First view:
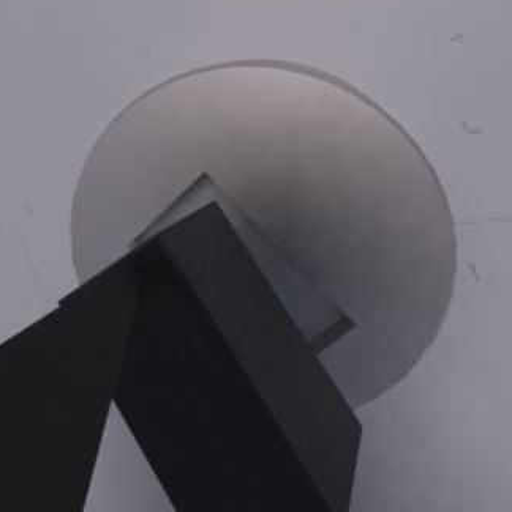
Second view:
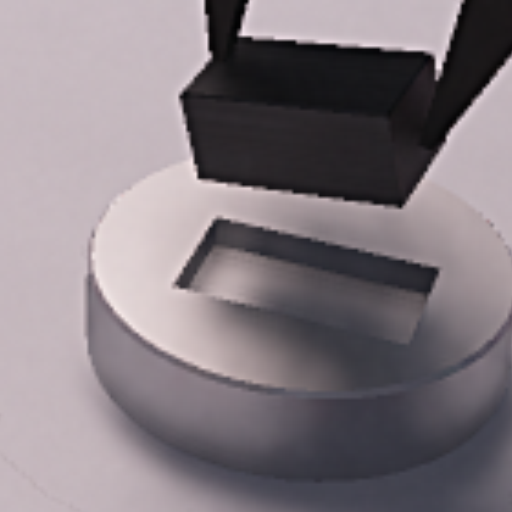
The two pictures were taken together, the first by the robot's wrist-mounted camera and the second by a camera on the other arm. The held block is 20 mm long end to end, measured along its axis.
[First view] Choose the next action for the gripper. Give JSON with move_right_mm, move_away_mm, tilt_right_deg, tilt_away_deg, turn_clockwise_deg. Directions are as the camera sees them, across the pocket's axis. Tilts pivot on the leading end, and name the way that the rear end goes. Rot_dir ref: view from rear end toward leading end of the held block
{"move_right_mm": -2.2, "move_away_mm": 4.1, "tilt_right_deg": 13, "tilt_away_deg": 1, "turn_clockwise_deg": -8}
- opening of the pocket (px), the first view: [237, 284]
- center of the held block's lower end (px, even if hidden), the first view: [236, 333]
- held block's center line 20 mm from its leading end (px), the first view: [183, 405]
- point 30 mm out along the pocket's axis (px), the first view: [210, 375]
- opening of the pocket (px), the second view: [306, 277]
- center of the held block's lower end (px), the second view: [320, 163]
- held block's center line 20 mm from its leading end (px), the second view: [304, 73]
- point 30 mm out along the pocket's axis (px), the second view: [317, 144]
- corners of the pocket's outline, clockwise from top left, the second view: [215, 216], [440, 268], [408, 345], [172, 286]
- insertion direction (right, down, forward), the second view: [0.03, 0.86, 0.51]
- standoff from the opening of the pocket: 23.3 mm
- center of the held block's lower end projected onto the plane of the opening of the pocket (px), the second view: [312, 264]
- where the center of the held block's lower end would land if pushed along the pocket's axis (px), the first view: [251, 271]
